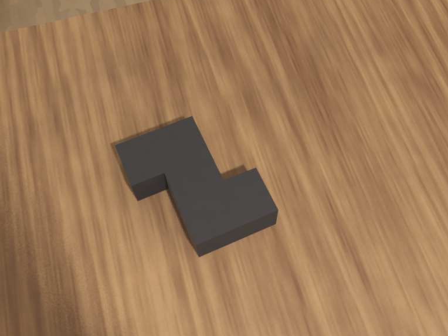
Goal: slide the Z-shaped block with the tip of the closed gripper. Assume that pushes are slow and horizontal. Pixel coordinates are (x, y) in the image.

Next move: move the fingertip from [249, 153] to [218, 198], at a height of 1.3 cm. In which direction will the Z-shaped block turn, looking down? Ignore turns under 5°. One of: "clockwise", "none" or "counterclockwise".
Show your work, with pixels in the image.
In the image, it goes mostly down.
The center of mass is at [195, 184].
The push's line passes right of the center of mass.
Pushing down, right of the center of mass, turns it clockwise.
Answer: clockwise
